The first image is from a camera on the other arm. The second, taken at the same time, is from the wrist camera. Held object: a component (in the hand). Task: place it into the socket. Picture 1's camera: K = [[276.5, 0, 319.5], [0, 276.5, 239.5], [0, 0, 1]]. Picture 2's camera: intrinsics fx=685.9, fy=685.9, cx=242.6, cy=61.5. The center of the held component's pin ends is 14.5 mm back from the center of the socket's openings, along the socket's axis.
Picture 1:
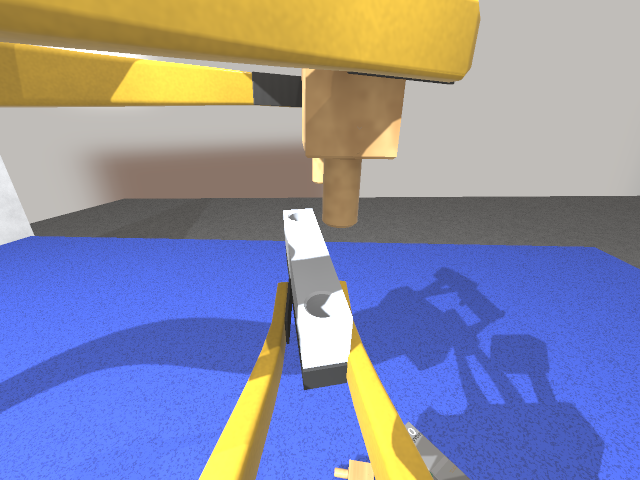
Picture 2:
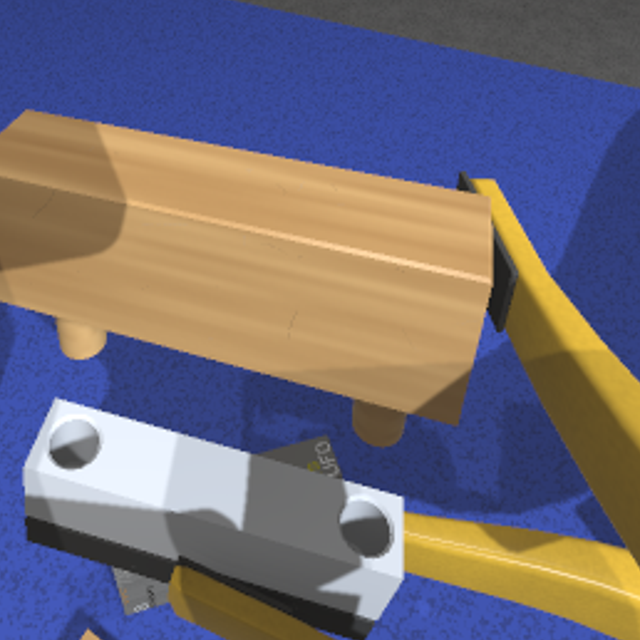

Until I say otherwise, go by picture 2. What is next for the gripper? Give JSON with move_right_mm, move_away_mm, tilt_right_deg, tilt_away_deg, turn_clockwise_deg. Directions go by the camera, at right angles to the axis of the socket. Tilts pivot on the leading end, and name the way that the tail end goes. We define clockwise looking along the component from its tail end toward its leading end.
{"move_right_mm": 2.9, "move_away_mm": -6.2, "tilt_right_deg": 9, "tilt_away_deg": -2, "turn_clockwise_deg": -6}
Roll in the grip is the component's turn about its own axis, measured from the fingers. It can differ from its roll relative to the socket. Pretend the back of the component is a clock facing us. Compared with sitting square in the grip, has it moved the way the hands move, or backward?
It has moved the way the hands move, 19.3°.
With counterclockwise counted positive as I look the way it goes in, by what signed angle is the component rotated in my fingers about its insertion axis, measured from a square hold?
-19.3°
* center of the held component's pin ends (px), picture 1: (328, 197)
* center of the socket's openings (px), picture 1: (308, 249)
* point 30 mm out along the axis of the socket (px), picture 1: (306, 141)
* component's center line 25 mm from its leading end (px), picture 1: (332, 94)
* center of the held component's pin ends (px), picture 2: (222, 381)
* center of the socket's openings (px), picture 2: (217, 482)
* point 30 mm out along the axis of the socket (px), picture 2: (249, 359)
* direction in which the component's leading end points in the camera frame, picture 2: [-0.01, 0.88, 0.47]
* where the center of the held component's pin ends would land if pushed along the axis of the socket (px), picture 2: (209, 436)
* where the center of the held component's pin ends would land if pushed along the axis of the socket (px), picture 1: (327, 242)
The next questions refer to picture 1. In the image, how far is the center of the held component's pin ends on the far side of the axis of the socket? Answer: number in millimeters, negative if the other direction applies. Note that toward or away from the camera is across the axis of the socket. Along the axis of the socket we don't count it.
3.8
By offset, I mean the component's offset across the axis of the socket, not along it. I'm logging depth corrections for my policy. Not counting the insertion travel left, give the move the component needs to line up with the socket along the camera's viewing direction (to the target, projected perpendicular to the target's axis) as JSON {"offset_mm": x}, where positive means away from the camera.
{"offset_mm": -3.8}
